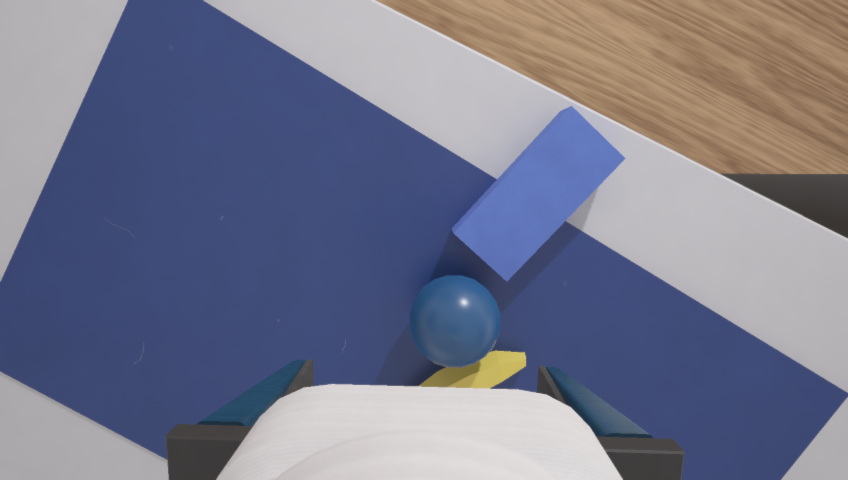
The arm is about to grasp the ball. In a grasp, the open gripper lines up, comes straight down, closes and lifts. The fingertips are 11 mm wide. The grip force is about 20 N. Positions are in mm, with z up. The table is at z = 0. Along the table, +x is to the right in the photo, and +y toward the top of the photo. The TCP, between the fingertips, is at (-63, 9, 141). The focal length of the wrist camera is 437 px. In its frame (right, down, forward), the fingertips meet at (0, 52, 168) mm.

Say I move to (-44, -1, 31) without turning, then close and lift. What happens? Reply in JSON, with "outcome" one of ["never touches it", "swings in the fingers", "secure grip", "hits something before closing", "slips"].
{"outcome": "secure grip"}

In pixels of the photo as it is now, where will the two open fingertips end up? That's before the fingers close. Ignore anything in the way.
(388, 308) and (523, 311)
